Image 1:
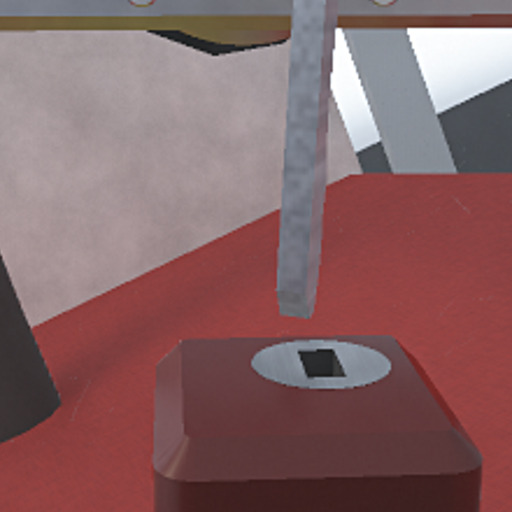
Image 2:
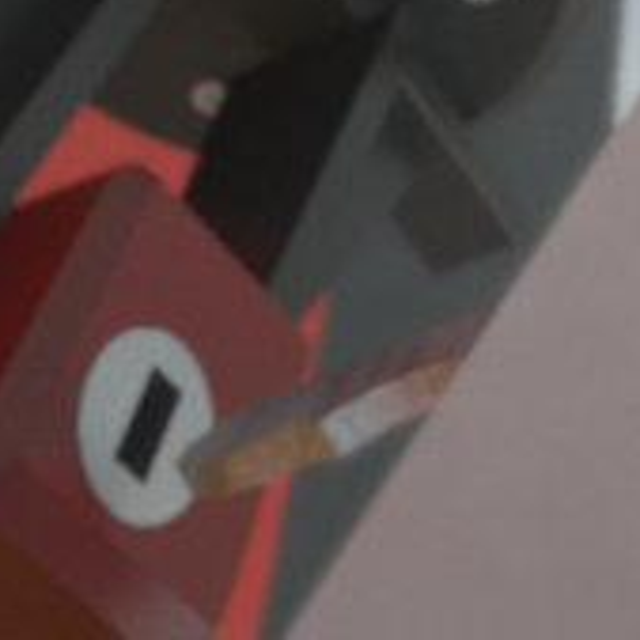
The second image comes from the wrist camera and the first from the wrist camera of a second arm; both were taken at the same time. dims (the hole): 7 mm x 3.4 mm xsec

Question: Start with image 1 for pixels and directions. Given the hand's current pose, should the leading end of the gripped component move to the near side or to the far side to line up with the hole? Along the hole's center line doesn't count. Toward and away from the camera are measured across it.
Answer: Near side
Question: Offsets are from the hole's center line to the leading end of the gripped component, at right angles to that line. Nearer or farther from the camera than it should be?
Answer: farther
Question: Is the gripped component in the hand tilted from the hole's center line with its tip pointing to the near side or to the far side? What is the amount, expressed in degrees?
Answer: 2.1° to the far side
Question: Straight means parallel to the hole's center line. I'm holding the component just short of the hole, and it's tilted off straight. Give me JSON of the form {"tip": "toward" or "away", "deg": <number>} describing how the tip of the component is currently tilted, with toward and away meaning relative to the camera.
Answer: {"tip": "away", "deg": 2.1}
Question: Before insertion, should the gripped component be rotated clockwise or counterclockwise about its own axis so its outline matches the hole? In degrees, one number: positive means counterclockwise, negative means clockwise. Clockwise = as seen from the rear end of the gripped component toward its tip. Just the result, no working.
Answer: 19.7
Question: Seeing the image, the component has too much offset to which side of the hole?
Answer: The left
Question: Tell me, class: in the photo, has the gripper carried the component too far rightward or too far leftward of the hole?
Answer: It has carried it too far leftward.
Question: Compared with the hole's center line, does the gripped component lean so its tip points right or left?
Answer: Left
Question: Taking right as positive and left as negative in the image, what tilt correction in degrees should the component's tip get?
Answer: 2.9°
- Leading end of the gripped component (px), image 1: (296, 313)
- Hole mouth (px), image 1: (320, 363)
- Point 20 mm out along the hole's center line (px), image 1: (324, 138)
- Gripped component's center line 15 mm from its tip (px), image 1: (307, 151)
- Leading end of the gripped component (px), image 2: (191, 471)
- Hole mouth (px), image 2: (148, 423)
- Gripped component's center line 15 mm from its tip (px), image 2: (383, 393)
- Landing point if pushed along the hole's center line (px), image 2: (145, 485)
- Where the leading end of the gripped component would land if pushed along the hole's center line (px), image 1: (296, 351)
